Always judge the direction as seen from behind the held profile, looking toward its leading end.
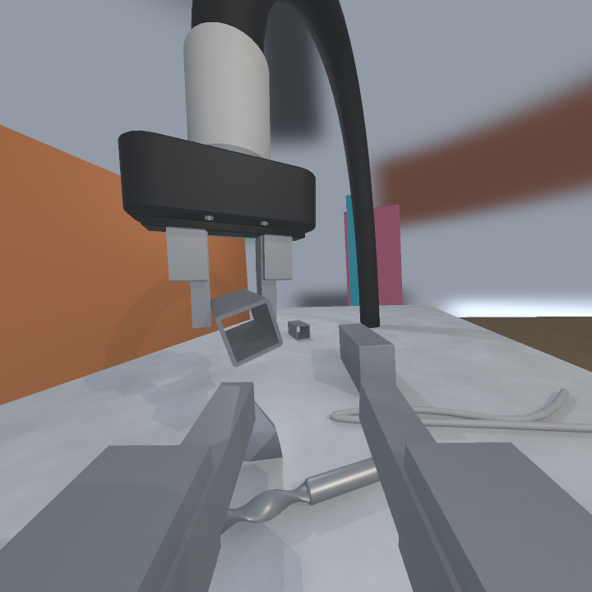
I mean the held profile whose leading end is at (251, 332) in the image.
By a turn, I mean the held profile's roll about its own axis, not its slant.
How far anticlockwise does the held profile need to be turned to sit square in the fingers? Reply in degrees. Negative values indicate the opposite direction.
17.1
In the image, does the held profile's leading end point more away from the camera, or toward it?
toward
